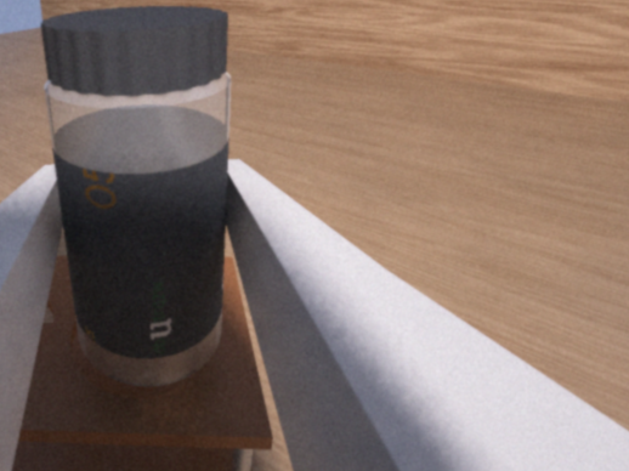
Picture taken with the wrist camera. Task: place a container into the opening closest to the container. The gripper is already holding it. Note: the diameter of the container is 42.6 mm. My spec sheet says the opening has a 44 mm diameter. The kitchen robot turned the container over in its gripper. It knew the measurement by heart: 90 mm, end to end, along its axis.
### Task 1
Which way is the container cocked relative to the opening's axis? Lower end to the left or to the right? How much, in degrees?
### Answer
1° right
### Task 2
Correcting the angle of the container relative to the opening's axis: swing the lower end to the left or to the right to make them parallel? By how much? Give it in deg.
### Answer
1° left
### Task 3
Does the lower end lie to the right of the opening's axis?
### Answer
yes
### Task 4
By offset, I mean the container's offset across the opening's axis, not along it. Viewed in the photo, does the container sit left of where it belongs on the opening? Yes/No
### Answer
No
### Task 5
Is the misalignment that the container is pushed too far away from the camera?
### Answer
No
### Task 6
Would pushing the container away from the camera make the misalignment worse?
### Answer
No
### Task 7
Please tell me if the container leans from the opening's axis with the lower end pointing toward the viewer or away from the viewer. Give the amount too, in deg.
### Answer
0°
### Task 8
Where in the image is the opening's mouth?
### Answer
[139, 332]
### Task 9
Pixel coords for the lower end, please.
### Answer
[149, 324]
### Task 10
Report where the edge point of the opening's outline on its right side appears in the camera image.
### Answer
[207, 329]
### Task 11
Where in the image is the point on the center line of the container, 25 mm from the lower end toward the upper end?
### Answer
[146, 257]
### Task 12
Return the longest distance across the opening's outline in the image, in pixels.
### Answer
138
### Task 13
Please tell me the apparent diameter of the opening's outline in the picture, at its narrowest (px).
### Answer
114
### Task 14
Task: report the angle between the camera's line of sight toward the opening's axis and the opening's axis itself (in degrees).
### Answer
42
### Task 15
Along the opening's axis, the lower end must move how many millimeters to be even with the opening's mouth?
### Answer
8.7 mm
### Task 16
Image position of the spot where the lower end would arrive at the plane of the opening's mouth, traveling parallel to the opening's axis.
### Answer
[150, 345]
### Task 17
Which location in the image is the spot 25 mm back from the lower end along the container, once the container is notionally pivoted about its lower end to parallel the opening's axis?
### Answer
[147, 257]
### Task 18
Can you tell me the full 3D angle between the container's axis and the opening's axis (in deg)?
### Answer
1
